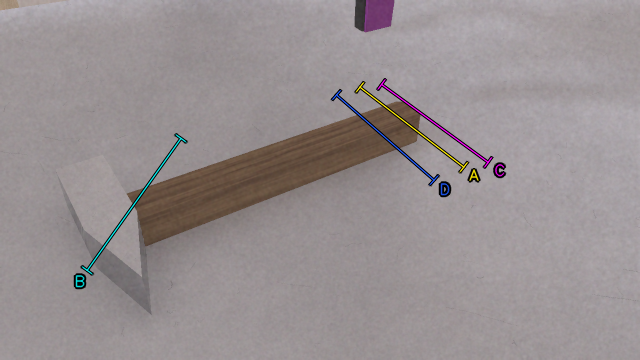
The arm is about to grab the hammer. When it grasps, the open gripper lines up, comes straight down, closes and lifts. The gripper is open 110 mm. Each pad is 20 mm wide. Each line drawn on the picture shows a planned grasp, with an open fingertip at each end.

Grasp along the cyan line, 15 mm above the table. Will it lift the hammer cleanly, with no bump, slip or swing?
Yes.
